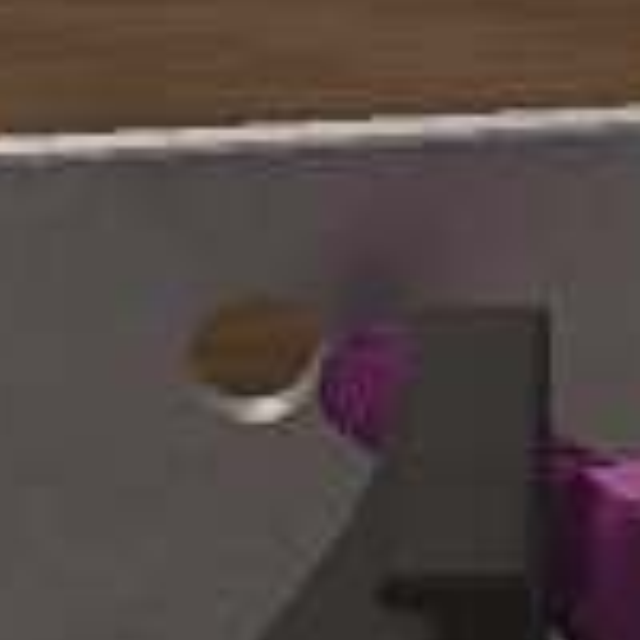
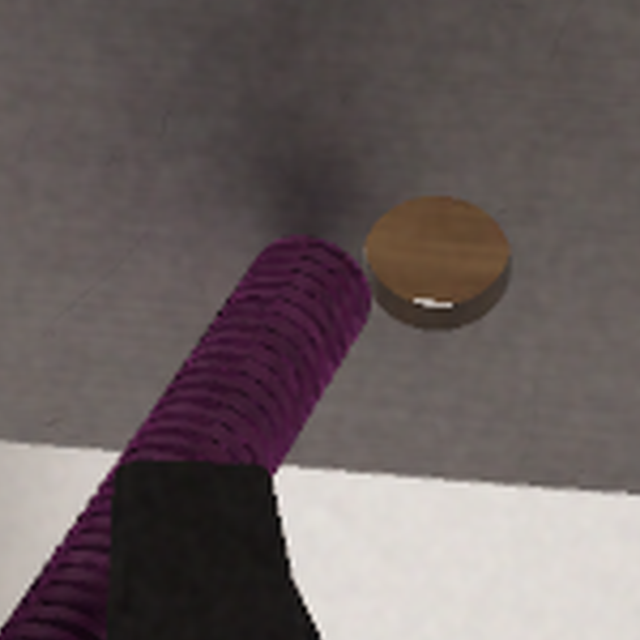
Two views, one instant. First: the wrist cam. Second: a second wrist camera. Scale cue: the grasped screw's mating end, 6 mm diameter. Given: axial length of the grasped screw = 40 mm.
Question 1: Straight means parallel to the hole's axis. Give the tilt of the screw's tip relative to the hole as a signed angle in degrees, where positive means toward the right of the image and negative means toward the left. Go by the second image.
+16°

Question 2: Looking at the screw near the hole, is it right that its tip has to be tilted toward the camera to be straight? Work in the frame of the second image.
No
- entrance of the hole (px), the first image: (255,358)
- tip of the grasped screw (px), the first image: (368,380)
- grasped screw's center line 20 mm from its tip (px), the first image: (514,479)
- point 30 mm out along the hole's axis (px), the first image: (283,622)
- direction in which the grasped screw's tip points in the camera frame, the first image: [-0.45, -0.08, 0.89]
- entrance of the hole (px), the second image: (436,264)
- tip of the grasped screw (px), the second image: (312,287)
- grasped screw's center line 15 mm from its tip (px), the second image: (193,472)
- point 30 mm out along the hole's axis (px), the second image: (427,609)
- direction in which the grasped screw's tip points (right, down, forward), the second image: [0.39, -0.49, 0.78]
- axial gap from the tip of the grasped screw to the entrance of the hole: 3.7 mm
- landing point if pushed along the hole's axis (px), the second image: (316,253)
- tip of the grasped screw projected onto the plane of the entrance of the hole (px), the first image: (363,352)

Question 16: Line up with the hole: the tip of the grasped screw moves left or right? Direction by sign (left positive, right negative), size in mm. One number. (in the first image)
5.6

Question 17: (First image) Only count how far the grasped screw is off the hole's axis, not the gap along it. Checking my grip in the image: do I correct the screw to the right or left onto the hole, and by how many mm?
Left, 5.6 mm
